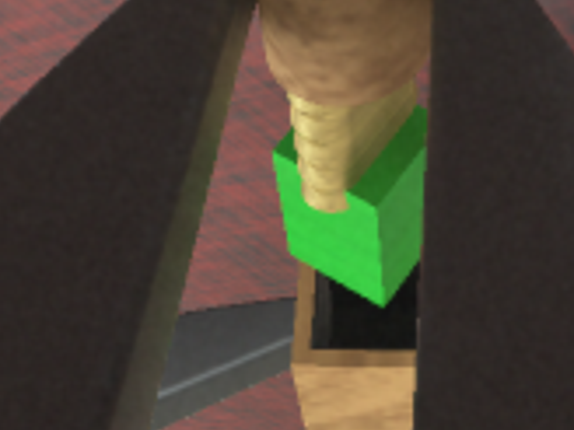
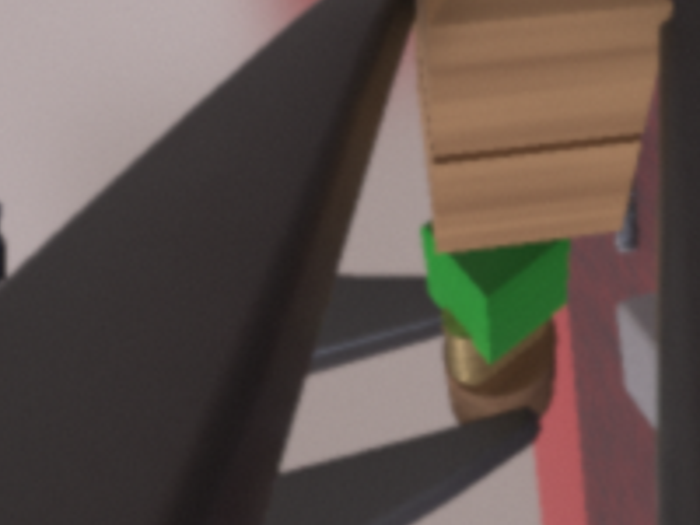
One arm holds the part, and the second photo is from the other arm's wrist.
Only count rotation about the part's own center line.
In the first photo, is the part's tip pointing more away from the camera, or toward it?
away
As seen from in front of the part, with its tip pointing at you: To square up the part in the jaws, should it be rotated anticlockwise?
no
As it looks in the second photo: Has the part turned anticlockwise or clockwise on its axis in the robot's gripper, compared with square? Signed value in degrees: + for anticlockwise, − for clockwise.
31
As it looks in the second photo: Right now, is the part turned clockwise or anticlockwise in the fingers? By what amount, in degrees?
anticlockwise, 31 deg
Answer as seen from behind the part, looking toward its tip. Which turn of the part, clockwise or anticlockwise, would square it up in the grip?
anticlockwise
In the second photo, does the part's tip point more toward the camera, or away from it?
toward
